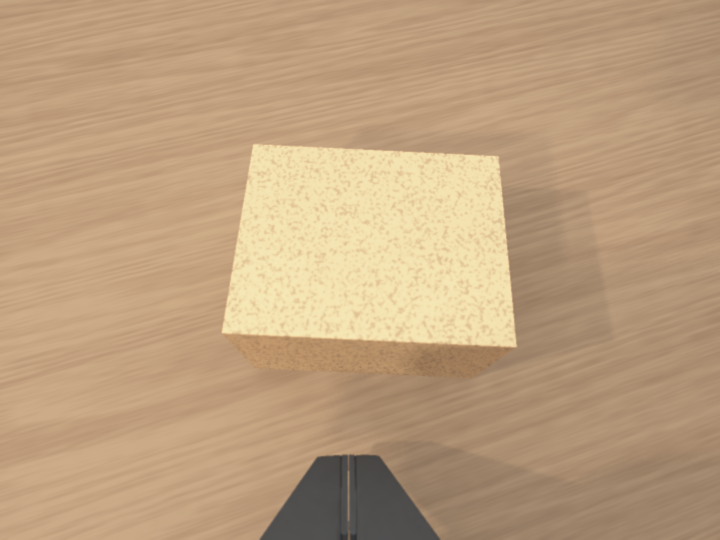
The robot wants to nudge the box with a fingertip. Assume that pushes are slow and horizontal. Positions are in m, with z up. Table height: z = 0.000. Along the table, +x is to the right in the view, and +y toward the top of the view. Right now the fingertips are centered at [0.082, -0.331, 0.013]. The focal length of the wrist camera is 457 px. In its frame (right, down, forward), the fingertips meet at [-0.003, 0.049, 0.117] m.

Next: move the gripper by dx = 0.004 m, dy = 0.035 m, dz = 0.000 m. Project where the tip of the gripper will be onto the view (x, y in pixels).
[363, 328]

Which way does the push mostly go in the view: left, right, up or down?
up

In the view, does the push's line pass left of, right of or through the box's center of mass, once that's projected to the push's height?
Through it

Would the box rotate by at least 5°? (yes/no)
no

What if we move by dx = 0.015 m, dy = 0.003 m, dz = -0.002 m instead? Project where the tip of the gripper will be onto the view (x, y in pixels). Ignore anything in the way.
[405, 449]
